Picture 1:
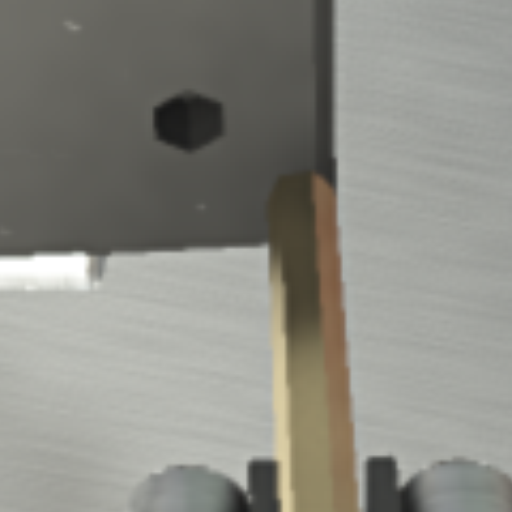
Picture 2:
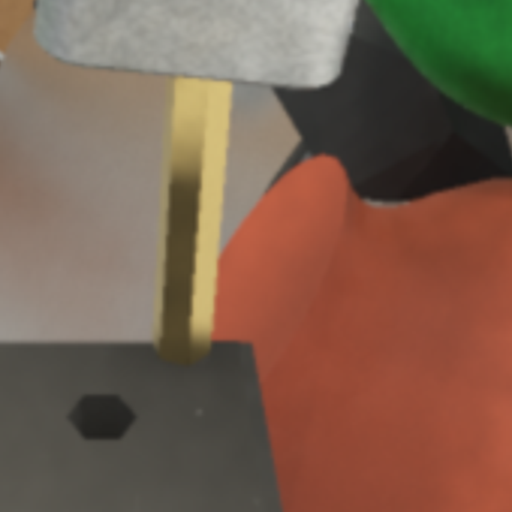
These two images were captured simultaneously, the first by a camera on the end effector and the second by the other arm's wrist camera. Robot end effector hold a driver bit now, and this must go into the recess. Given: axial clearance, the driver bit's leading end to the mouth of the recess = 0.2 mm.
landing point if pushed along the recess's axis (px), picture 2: (180, 350)
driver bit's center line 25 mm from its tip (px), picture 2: (198, 91)
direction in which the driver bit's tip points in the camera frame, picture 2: [0.01, 0.87, 0.50]
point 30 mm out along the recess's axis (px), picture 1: (207, 462)
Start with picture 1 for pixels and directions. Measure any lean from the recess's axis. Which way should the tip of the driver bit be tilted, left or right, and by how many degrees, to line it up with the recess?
Left, 3 degrees
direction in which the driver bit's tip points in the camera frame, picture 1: [0.01, -0.50, 0.86]
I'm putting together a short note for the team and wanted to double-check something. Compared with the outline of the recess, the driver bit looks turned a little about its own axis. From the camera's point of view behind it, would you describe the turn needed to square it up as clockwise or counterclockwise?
Counterclockwise
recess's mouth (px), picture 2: (101, 416)
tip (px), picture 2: (180, 347)
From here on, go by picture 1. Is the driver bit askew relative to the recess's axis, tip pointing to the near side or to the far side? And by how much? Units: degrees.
near side, 1°
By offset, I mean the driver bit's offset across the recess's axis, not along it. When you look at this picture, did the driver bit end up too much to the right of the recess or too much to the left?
right
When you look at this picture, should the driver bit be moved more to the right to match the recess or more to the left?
left
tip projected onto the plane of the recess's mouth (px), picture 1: (300, 190)
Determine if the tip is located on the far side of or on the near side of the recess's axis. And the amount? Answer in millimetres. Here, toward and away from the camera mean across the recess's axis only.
far side, 7 mm
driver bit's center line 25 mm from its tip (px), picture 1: (316, 479)
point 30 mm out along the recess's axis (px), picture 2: (103, 81)
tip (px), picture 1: (301, 193)
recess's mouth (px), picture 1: (188, 121)
